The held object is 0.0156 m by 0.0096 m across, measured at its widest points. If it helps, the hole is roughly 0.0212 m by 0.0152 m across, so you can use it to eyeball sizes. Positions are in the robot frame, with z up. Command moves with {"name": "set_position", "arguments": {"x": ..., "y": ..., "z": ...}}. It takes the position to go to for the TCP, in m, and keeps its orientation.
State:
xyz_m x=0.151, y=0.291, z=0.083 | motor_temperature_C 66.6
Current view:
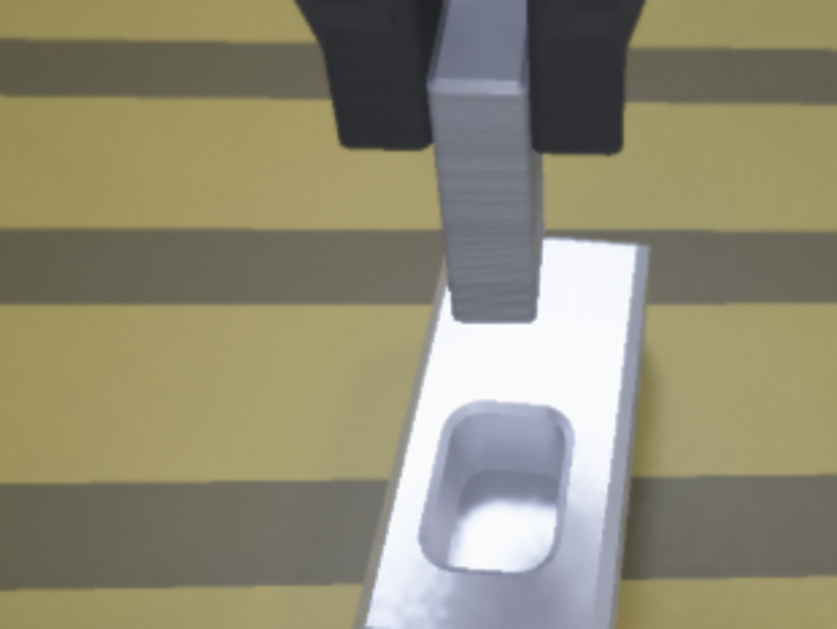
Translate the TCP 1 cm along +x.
{"name": "set_position", "arguments": {"x": 0.161, "y": 0.291, "z": 0.083}}
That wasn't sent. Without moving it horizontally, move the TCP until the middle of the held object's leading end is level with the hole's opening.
{"name": "set_position", "arguments": {"x": 0.151, "y": 0.291, "z": 0.054}}
